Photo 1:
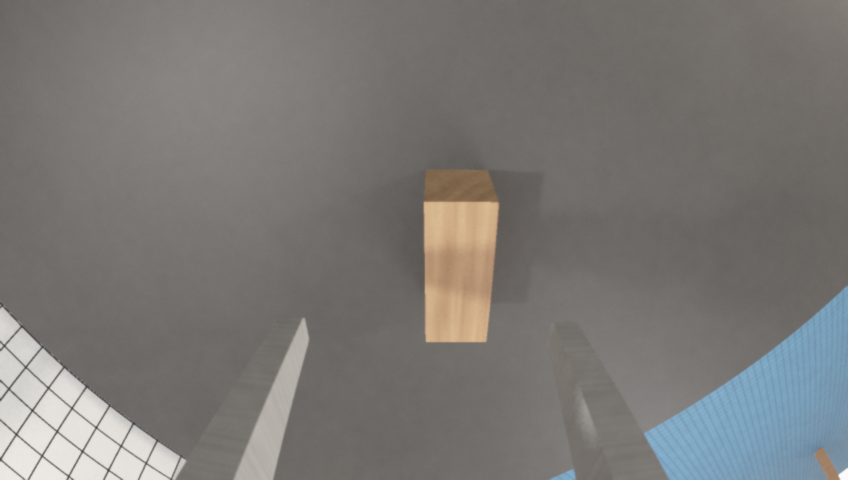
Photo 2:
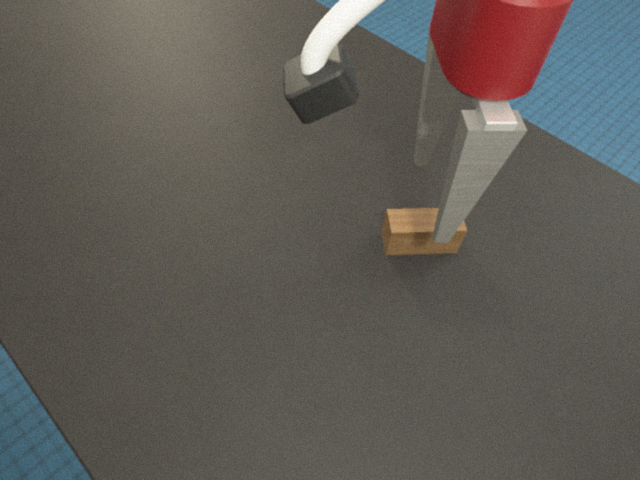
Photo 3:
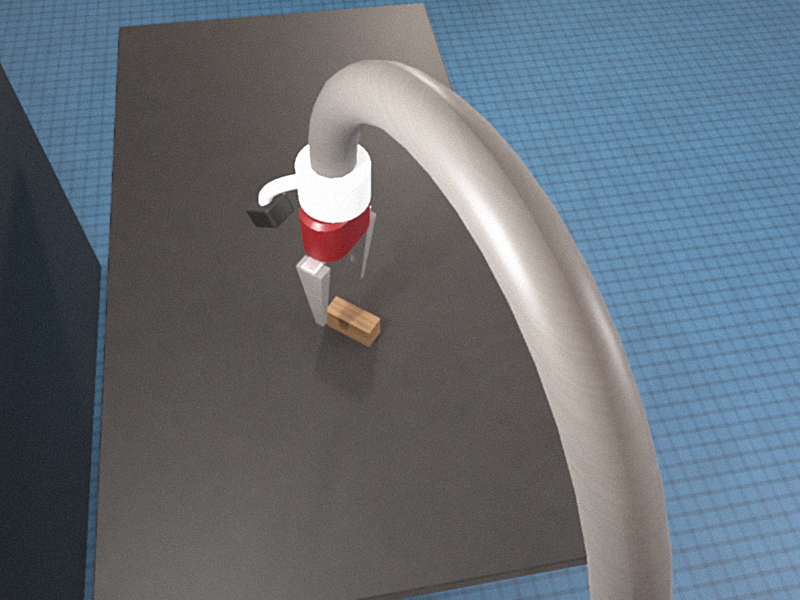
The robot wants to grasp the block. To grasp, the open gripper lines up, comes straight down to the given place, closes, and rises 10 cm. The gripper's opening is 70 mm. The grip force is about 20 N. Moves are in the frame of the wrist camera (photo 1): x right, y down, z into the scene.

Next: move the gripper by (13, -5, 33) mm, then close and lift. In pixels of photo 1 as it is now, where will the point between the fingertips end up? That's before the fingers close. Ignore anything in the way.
(463, 297)

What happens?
The fingers miss it, and close on air.
